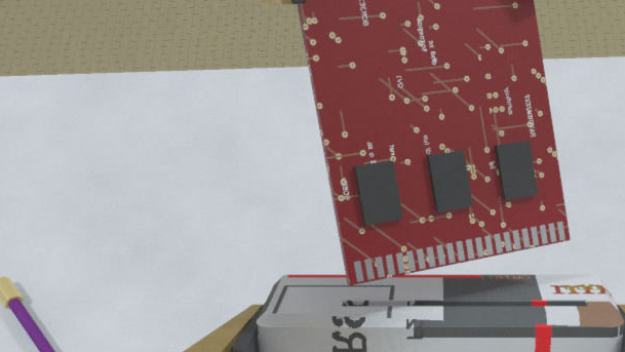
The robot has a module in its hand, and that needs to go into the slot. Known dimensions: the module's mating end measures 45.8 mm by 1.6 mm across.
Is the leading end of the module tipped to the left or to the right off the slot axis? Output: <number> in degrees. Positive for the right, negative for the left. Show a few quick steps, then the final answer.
Leading end at [464, 261]
30 mm back along its center line: [438, 101]
If it were straight, that would be at [466, 100]
The difference has a component of 29.6 px to the left
At about 5.61 px/mm, that's 29.6 / 5.61 = 5.3 mm
Its tail end leans asin(5.3 / 30) = 10° that way, so its leading end points to the right
Answer: 10

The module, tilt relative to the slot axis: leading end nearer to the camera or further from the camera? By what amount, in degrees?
Nearer, 16°

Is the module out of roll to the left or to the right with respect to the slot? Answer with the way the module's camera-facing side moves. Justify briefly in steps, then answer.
Across its leading end, its midline runs from [351, 285] to [566, 240]
Matched to the slot, that would run from [346, 281] to [584, 241]
So it's rolled about 25° to the right
Answer: Right

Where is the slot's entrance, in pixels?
[464, 302]

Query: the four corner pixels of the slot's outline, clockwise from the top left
[343, 300], [585, 300], [587, 305], [341, 305]

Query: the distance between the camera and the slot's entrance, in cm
15.7 cm

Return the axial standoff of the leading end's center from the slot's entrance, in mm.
8.4 mm

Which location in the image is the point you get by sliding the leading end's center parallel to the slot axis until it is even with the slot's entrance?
[464, 302]

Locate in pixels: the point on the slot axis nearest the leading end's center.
[465, 261]
